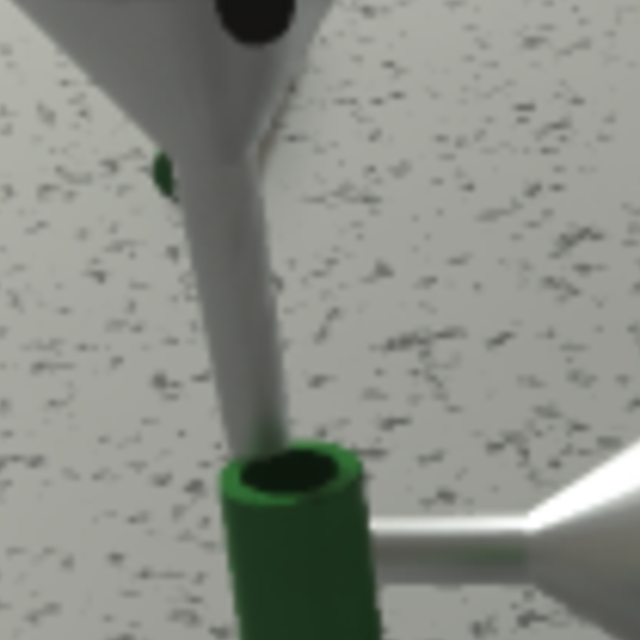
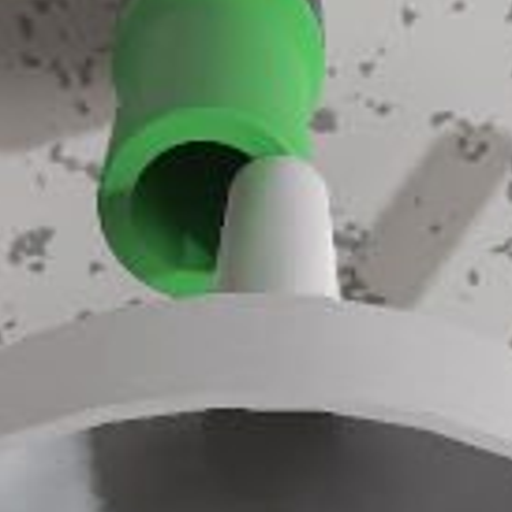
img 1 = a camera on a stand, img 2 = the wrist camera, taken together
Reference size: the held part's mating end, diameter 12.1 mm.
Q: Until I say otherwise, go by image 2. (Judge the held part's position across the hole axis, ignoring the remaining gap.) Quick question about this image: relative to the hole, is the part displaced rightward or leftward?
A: It's displaced rightward.
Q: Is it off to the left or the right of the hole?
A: right
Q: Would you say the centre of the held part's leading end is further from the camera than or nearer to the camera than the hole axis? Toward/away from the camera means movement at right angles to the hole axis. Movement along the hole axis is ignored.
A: nearer
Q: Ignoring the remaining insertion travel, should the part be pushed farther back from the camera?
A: Yes.
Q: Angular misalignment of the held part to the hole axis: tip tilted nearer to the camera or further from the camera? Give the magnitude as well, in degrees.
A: further, 2°
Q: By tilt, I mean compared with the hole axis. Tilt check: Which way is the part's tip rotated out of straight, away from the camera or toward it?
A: The tip is rotated 2° away from the camera.
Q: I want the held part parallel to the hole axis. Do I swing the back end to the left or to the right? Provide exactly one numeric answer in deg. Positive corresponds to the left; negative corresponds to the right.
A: -1
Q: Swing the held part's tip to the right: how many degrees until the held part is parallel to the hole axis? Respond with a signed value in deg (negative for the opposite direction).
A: -1
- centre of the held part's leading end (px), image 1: [260, 443]
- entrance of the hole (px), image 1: [290, 471]
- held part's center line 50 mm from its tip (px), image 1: [208, 123]
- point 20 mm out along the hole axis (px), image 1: [274, 345]
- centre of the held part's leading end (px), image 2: [278, 201]
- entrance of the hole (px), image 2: [204, 208]
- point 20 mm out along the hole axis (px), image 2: [195, 301]
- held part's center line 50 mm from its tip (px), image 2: [270, 469]
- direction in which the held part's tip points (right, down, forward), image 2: [0.00, -0.42, 0.91]
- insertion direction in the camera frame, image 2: [-0.01, -0.45, 0.89]
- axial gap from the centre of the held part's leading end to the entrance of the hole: 1.8 mm
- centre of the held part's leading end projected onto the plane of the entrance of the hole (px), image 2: [278, 194]
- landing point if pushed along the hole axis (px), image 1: [261, 455]
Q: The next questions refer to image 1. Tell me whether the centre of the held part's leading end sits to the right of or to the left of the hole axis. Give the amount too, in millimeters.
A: left, 3.8 mm
